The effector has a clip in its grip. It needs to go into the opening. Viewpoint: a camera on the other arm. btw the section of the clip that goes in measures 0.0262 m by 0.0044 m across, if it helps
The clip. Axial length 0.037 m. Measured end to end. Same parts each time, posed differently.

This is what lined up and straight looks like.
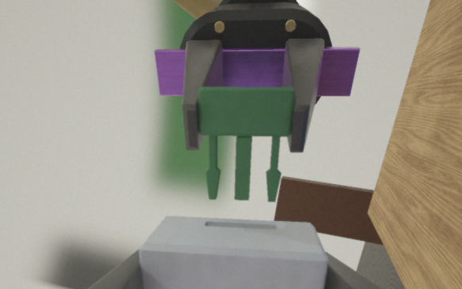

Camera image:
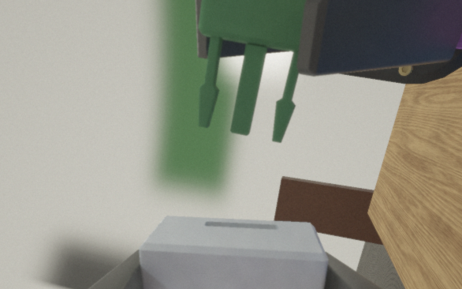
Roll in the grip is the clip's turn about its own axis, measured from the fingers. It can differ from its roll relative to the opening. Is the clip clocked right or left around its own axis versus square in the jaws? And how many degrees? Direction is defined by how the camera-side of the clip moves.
Right, 30°
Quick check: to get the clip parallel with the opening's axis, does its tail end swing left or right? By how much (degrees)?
Left, 10°
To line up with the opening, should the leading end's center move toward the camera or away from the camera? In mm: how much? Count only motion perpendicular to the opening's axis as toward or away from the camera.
Away, 18 mm
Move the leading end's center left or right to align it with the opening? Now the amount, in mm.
Right, 1 mm
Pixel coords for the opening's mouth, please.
(240, 225)
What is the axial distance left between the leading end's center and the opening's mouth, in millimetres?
34 mm

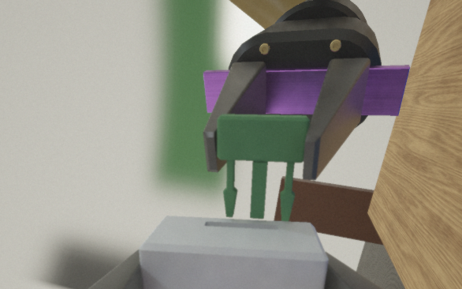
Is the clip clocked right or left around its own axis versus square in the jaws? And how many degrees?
Right, 10°
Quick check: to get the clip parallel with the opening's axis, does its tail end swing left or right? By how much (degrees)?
0°
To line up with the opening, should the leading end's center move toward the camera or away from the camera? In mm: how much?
Toward, 5 mm
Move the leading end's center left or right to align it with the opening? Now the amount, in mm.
Left, 6 mm
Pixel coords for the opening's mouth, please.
(240, 225)
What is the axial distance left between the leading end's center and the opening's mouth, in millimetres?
2 mm
